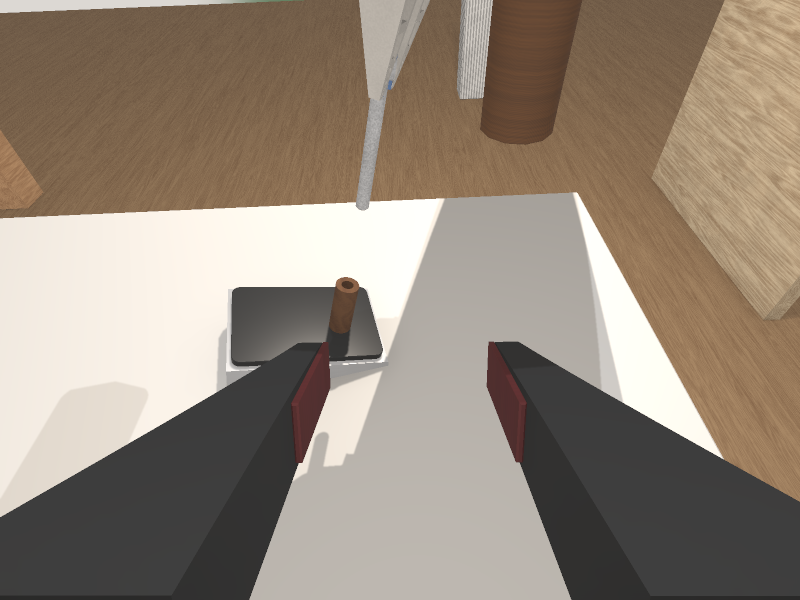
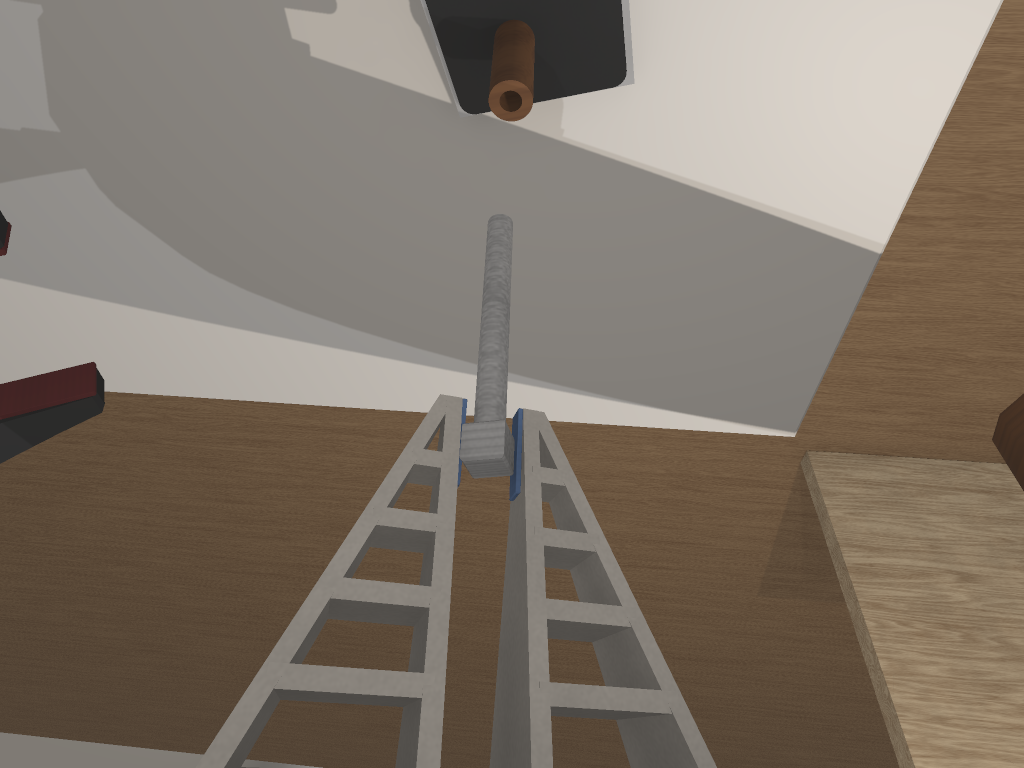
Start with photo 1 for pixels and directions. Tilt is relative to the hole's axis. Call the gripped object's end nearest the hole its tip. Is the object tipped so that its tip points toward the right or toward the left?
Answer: Its tip points toward the right.
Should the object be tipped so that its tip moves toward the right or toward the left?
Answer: Its tip should move toward the left.
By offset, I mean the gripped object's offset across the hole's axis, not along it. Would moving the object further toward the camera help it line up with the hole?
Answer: No
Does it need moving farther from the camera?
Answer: Yes.
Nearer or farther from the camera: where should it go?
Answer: farther
